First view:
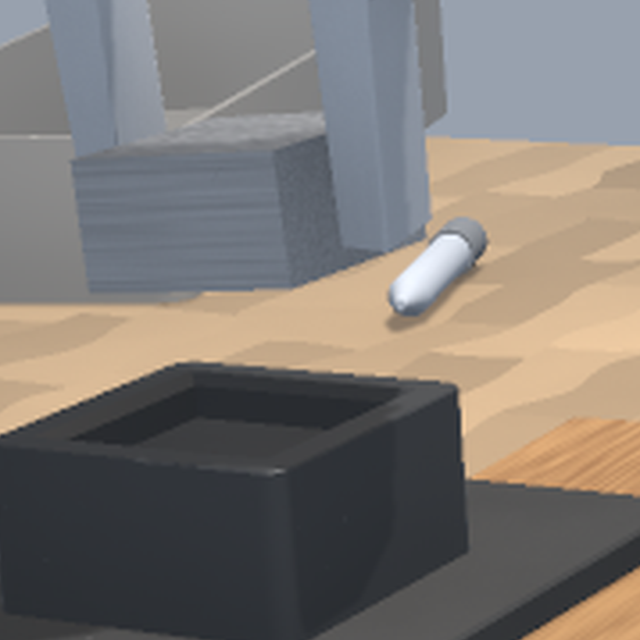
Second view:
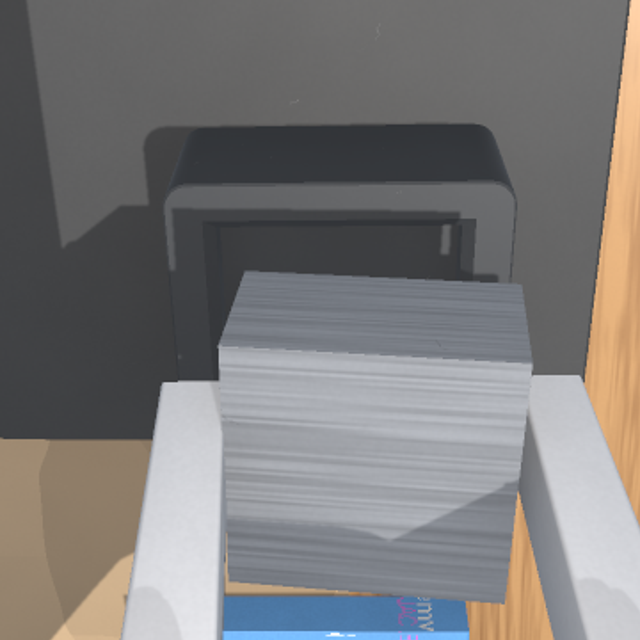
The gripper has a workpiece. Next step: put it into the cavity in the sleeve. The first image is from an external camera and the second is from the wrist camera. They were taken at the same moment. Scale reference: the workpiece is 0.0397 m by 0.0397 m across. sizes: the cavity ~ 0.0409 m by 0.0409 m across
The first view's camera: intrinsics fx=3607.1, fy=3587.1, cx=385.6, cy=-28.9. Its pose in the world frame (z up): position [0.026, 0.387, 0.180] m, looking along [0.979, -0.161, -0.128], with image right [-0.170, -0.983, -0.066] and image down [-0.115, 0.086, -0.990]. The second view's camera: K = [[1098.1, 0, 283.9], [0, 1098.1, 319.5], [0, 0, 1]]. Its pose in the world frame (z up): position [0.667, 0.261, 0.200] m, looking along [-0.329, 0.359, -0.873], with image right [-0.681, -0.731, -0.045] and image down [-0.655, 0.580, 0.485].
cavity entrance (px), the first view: [226, 412]
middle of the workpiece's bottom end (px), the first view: [259, 266]
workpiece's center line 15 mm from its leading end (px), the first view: [247, 175]
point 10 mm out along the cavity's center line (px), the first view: [222, 353]
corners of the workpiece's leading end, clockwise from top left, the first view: [89, 294], [230, 244], [427, 238], [291, 289]
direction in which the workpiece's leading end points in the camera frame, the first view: [0.13, 0.99, 0.08]
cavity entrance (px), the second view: [339, 338]
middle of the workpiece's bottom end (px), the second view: [377, 394]
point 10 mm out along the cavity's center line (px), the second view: [339, 369]
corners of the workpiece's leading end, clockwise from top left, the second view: [245, 270], [521, 284], [498, 507], [251, 489]
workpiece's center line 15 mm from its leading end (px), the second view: [371, 451]
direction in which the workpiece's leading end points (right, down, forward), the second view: [0.13, -0.48, 0.87]
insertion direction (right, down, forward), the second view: [0.04, -0.49, 0.87]
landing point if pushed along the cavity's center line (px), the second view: [372, 318]
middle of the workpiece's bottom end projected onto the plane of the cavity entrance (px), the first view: [270, 409]

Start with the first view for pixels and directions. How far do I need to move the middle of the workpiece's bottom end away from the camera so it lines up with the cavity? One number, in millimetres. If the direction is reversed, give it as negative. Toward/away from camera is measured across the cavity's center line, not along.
-0.1

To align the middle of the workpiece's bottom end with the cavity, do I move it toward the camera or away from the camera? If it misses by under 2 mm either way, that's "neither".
neither

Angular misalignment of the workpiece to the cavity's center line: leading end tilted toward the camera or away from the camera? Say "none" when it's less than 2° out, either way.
toward

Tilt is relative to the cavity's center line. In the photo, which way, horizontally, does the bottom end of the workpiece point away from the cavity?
Right

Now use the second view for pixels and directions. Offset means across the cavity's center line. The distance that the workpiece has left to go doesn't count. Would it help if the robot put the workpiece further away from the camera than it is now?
Yes
